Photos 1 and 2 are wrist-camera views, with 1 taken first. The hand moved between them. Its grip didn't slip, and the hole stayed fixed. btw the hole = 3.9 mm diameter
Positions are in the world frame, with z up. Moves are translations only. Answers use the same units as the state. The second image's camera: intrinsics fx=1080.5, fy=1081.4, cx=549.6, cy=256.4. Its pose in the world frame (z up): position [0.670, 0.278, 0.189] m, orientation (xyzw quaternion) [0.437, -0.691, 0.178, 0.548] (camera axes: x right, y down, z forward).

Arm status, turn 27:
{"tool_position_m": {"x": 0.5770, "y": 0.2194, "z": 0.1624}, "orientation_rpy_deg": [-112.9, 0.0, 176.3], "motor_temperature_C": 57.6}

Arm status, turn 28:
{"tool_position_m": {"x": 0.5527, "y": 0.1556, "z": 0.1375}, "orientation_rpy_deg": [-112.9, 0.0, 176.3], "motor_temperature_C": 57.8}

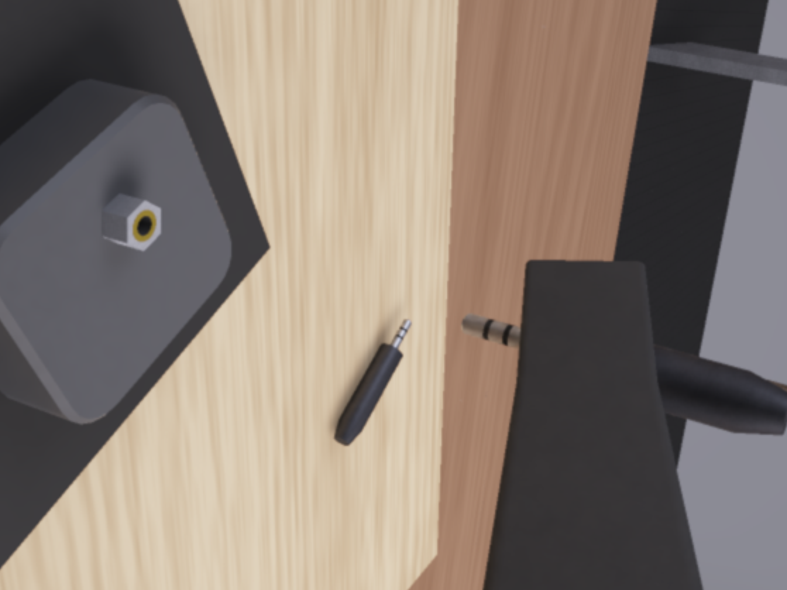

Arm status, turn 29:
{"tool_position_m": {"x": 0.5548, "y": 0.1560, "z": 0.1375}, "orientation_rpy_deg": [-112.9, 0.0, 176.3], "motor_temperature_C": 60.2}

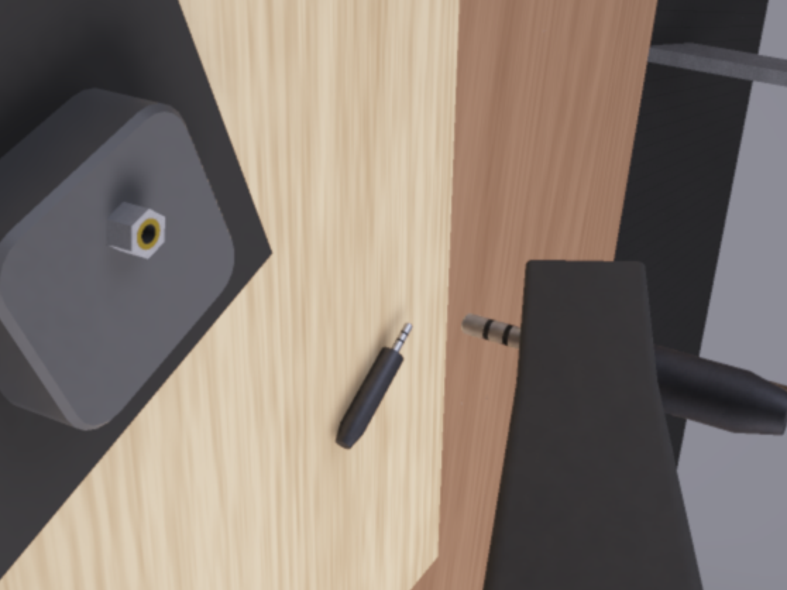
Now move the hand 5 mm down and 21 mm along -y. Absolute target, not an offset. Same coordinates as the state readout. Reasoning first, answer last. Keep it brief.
Now at {"x": 0.5548, "y": 0.1560, "z": 0.1375}
Move by {"x": 0.0000, "y": -0.0210, "z": -0.0050}
x: 0.5548 + 0.0000 = 0.5548
y: 0.1560 - 0.0210 = 0.1350
z: 0.1375 - 0.0050 = 0.1325
Final answer: {"x": 0.5548, "y": 0.1350, "z": 0.1325}
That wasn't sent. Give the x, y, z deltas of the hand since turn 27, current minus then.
{"x": -0.0222, "y": -0.0634, "z": -0.0249}
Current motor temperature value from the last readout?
60.2 C
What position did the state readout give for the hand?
{"x": 0.5548, "y": 0.1560, "z": 0.1375}
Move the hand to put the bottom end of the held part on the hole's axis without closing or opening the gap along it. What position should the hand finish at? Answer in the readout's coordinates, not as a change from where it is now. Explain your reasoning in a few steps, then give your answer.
Now at {"x": 0.5548, "y": 0.1560, "z": 0.1375}
Move by {"x": -0.0010, "y": -0.0006, "z": 0.0000}
x: 0.5548 - 0.0010 = 0.5538
y: 0.1560 - 0.0006 = 0.1554
z: 0.1375 + 0.0000 = 0.1375
Final answer: {"x": 0.5538, "y": 0.1554, "z": 0.1375}
